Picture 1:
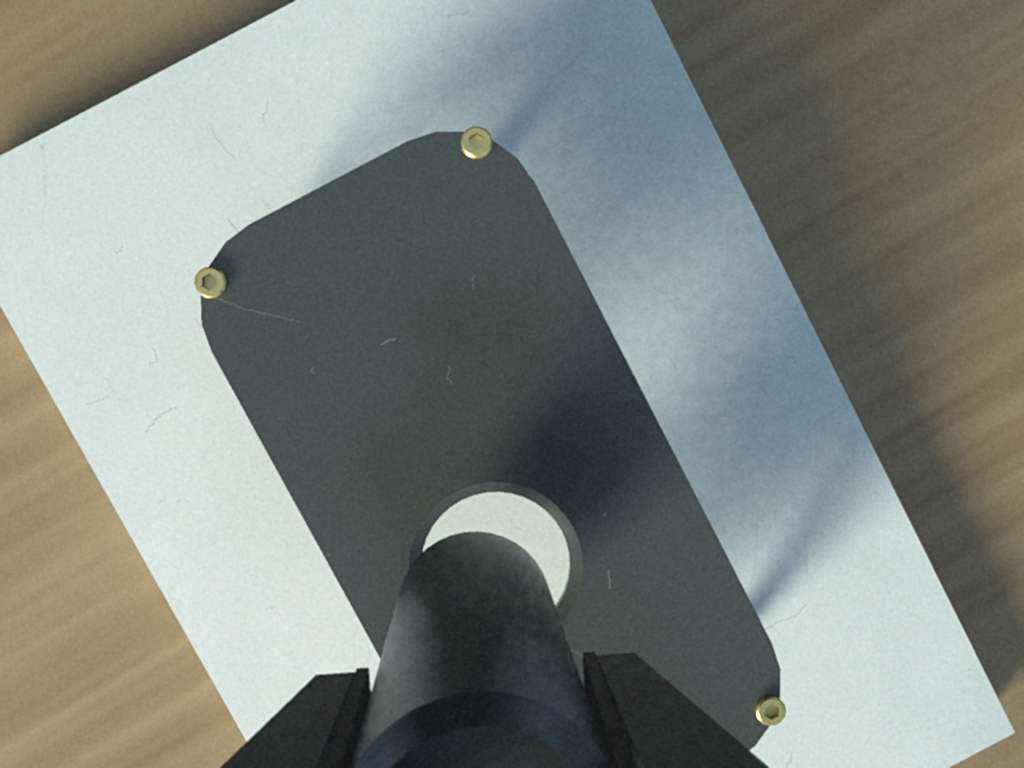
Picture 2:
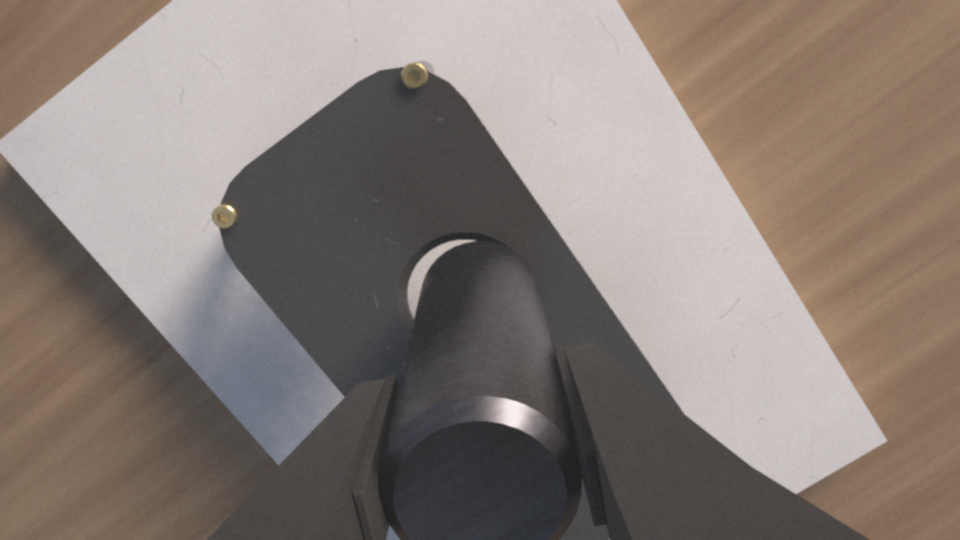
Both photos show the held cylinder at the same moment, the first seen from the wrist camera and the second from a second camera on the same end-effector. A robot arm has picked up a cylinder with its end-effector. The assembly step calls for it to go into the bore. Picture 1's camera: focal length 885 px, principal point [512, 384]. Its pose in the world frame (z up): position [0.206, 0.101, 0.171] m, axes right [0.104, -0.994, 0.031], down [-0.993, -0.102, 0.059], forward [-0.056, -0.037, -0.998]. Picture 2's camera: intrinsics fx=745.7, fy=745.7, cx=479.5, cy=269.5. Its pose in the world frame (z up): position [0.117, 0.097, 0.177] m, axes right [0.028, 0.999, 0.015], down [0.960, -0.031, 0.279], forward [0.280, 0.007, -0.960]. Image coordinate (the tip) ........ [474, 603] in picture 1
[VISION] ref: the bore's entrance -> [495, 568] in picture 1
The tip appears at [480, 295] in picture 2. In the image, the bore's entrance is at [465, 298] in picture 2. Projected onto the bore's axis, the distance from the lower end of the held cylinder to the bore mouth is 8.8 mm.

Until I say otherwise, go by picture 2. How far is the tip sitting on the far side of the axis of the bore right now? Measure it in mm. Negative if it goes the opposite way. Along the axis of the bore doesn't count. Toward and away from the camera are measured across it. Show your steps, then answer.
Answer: Picture 2: tip at [480, 295], bore at [465, 298]
Picture 1: tip at [474, 603], bore at [495, 568]
Let g be the gap along the axis, d the offset away from picture 2's camera, and s the offset to the right in picture 2
s ≈ 3.1 mm
In picture 2 it looks -0.7 mm out along the axis: 0.32 g + 0.95 d - 0.03 s = -0.7
In picture 1 it looks 5.2 mm out along the axis: 0.26 g - 0.95 d - 0.16 s = 5.2
Solving: g = 8.8 mm, d = -3.6 mm
Answer: -3.6
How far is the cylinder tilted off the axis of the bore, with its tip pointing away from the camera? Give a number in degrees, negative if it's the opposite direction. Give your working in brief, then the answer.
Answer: Tip at [480, 295]
50 mm back along its center line: [480, 419]
If it were straight, that would be at [486, 410]
The difference has a component of 8.6 px farther from the camera
At about 6.68 px/mm, that's 8.6 / 6.68 = 1.3 mm
Its back end leans asin(1.3 / 50) = 1° that way, so its tip points closer to the camera
Answer: -1
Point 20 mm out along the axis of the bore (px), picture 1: [497, 605]
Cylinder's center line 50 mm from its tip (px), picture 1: [478, 746]
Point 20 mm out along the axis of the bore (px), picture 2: [465, 332]
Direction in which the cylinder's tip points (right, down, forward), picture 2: [0.00, -0.30, 0.95]
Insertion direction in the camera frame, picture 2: [-0.02, -0.28, 0.96]
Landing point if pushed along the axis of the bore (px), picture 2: [479, 282]
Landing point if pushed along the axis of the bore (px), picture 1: [475, 587]
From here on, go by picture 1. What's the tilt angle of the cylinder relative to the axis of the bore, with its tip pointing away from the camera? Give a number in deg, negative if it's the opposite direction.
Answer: 1
